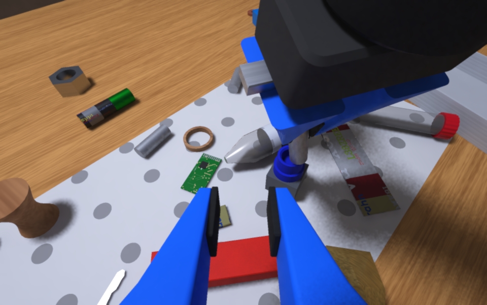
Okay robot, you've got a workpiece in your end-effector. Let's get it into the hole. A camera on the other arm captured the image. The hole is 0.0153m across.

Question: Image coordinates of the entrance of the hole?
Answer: (291, 155)
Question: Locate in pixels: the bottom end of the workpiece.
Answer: (298, 157)
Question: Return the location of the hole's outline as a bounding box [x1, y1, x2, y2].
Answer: [281, 148, 300, 163]
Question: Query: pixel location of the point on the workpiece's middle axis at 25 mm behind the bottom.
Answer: (298, 138)
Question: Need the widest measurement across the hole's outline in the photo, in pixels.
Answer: 19 px
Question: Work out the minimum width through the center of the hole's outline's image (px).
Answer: 15 px
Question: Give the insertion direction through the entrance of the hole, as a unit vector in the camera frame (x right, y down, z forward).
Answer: [0.03, 0.61, 0.79]
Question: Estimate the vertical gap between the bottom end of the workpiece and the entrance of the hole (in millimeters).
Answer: 1 mm
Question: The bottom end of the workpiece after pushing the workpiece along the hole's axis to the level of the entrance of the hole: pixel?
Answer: (298, 158)
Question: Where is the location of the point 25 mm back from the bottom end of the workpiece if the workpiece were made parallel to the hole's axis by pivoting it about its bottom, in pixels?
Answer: (303, 136)
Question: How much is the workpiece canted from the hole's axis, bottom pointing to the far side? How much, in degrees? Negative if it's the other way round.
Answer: 6
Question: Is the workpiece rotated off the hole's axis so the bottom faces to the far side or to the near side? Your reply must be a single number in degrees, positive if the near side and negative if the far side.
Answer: -6
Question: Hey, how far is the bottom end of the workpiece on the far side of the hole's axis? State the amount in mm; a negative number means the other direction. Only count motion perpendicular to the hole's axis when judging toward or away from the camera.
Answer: -1
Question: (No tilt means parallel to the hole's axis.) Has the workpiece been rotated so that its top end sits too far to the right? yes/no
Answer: no
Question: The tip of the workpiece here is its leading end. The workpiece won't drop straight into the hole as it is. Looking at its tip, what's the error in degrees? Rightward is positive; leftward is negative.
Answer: +8°
